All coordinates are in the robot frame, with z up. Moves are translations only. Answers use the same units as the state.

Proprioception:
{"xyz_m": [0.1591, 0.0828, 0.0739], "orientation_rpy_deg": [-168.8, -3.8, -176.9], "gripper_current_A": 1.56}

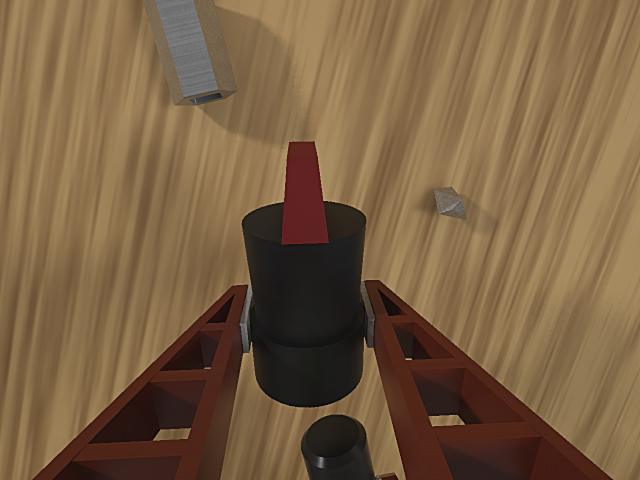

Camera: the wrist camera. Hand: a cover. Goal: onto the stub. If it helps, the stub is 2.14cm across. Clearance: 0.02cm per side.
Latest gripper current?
1.56 A
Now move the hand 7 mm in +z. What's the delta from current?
[0.0000, 0.0000, 0.0070]
